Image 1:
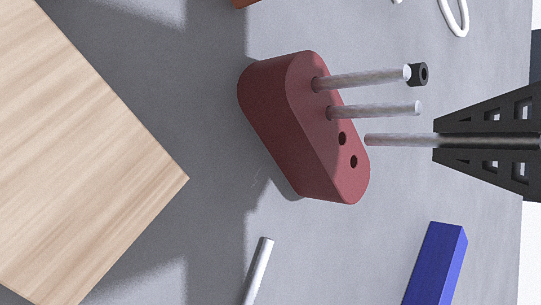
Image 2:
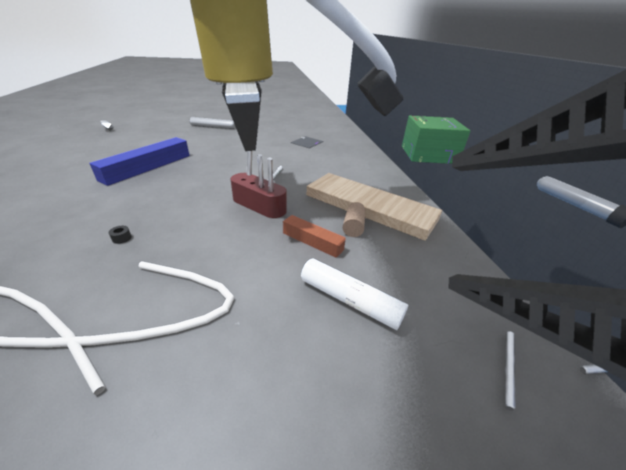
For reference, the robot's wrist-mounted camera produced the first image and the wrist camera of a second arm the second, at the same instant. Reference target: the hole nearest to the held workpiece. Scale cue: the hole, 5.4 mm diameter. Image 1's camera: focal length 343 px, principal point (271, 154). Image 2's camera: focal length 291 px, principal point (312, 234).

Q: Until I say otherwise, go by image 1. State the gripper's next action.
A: Swing the held workpiece's tail end 6 degrees away from the camera, pivoting on its tip. Shift the held workpiece 3 mm towards the camera. Then slide it straight in.
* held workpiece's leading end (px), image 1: (366, 139)
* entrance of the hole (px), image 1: (342, 138)
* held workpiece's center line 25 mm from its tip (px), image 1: (430, 140)
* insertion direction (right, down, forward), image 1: [-0.70, -0.04, 0.71]
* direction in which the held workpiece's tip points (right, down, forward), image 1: [-0.62, -0.04, 0.78]
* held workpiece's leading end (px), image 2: (249, 174)
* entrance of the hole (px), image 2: (252, 183)
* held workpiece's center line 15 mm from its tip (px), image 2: (249, 161)
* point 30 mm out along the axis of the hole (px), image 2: (250, 155)
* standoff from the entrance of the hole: 9 mm
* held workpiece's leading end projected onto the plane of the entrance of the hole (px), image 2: (250, 183)
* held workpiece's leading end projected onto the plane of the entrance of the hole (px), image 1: (346, 139)
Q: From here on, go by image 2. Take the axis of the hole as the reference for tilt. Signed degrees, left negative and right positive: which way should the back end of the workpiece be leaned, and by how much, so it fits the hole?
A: -6°
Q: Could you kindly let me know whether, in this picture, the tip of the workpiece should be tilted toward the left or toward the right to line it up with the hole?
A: The tip should be tilted toward the right.
